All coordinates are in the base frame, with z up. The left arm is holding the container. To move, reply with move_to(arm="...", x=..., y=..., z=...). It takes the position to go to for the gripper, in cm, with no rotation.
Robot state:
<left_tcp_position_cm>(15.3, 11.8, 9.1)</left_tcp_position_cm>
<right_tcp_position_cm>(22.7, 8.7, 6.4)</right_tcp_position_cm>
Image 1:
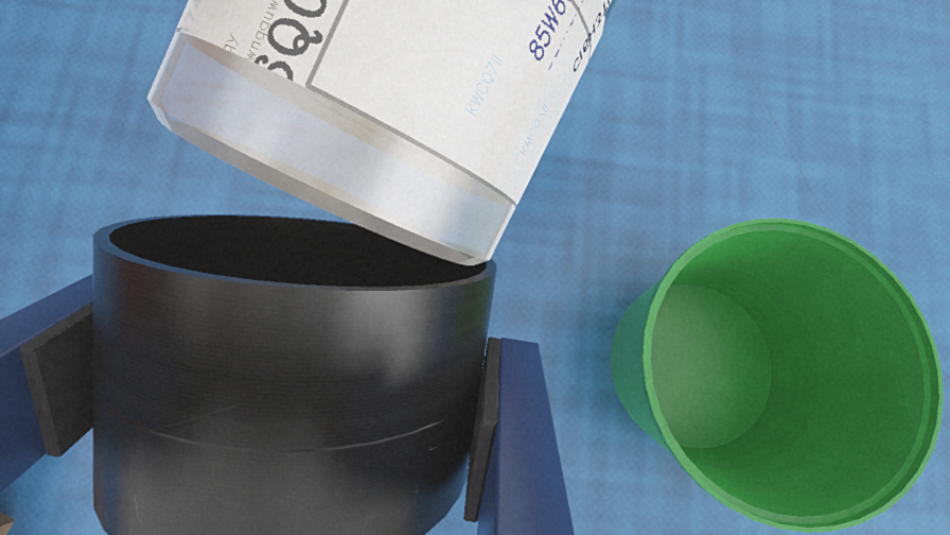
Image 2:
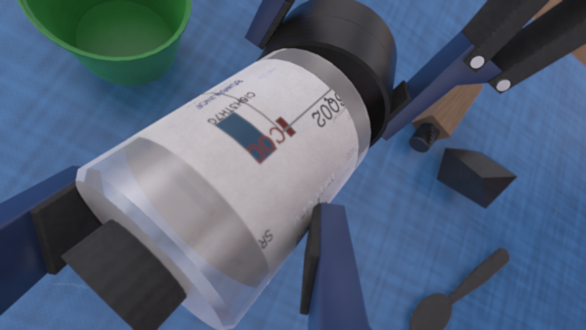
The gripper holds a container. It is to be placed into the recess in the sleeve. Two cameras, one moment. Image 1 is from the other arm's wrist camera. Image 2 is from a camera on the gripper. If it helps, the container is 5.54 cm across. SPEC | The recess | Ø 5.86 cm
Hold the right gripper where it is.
move_to(arm="right", x=22.7, y=8.7, z=6.4)
